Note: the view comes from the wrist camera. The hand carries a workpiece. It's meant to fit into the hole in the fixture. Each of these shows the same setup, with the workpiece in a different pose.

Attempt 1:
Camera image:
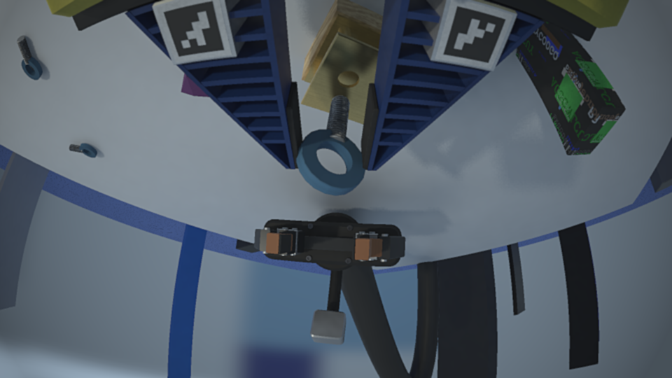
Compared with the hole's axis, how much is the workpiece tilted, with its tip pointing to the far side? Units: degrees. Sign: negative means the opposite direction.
4

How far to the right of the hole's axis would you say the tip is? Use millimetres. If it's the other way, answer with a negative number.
-4

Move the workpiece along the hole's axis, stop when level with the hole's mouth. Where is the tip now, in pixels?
(340, 99)

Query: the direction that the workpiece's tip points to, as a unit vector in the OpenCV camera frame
[0.11, -0.82, 0.56]

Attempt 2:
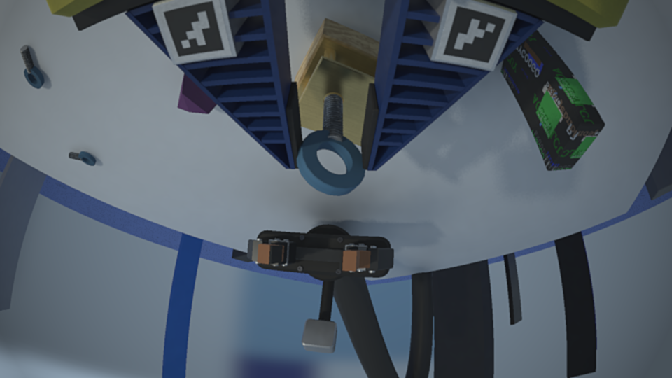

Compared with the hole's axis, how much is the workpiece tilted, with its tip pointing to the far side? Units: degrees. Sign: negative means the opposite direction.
0

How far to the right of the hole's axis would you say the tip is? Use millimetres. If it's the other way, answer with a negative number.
0

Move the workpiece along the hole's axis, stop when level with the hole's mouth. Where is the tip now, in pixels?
(333, 100)

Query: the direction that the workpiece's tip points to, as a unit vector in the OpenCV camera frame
[0.01, -0.84, 0.55]

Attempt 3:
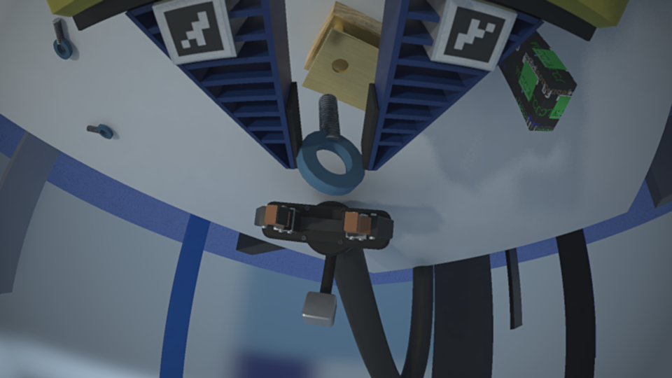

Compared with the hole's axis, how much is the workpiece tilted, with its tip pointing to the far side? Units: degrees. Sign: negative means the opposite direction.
0

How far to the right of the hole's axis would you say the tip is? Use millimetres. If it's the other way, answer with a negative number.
-4

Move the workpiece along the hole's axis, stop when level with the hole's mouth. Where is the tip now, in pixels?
(331, 64)

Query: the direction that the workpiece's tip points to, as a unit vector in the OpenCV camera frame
[-0.06, -0.84, 0.53]

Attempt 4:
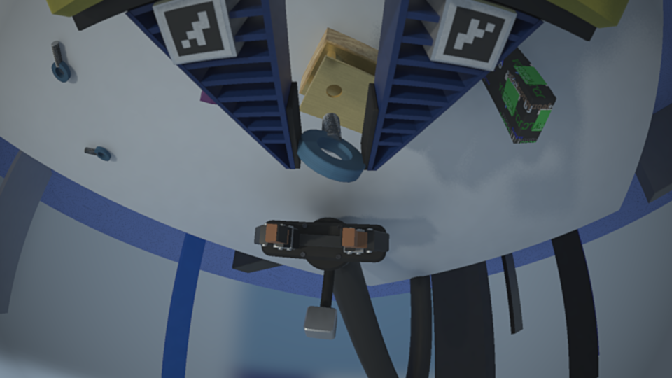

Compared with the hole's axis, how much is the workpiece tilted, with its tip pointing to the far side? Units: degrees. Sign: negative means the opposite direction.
20

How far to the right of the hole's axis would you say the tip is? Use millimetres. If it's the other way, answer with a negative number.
-1

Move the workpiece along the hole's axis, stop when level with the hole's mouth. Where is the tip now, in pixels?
(331, 86)

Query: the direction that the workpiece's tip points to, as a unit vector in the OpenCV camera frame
[-0.02, -0.56, 0.83]
